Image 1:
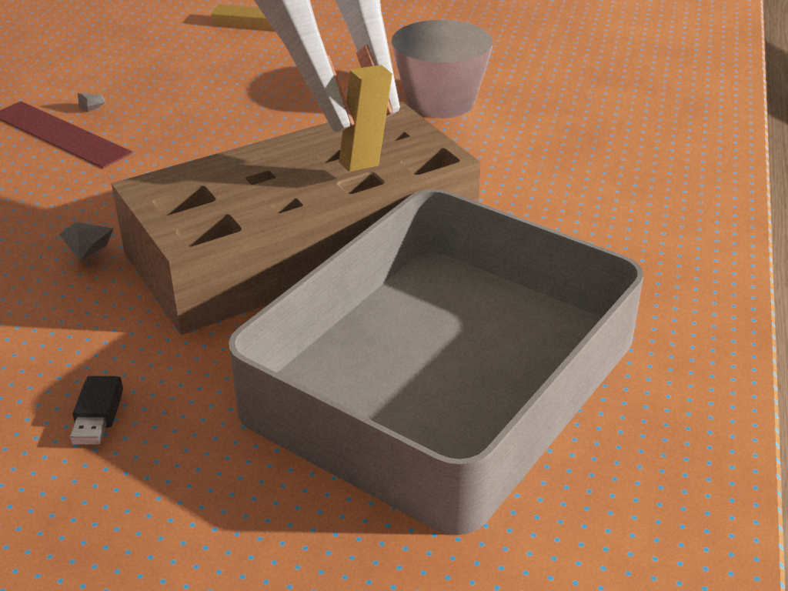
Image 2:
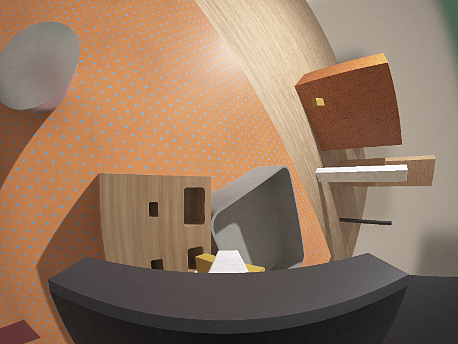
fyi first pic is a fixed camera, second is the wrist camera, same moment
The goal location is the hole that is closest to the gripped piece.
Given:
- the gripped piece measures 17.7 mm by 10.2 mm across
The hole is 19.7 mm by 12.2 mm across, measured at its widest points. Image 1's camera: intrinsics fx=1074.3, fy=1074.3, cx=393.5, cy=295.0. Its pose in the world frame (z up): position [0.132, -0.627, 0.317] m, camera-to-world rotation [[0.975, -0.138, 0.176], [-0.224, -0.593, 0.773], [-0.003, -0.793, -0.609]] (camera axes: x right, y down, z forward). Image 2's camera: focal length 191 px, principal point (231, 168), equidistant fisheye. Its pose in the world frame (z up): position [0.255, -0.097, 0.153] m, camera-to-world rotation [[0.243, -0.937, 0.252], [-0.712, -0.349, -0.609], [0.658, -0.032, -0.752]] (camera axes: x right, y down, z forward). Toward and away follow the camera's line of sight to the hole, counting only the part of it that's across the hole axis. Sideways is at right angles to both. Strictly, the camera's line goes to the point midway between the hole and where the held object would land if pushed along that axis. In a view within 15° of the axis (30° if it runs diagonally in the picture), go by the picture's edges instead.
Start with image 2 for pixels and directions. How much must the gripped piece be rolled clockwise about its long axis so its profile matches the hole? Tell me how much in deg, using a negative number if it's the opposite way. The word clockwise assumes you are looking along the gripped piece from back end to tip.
+2

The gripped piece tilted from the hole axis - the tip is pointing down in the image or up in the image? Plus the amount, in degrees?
down, 8°

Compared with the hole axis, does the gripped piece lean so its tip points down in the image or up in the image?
down

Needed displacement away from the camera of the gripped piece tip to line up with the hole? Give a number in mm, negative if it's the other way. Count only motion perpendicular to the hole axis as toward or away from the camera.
+0.4
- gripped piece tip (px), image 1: (358, 163)
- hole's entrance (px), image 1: (360, 182)
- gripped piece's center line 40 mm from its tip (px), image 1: (368, 89)
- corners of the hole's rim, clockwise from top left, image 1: (337, 182), (372, 171), (384, 182), (349, 193)
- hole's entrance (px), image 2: (195, 260)
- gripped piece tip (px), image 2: (202, 266)
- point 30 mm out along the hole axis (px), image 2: (221, 276)
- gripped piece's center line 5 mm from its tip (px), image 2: (207, 268)
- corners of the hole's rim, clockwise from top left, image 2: (187, 249), (202, 246), (203, 269), (189, 273)
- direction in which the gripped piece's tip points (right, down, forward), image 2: [-0.70, 0.15, 0.69]
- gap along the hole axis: 10.6 mm
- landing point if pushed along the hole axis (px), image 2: (194, 261)
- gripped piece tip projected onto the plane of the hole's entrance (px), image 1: (359, 182)
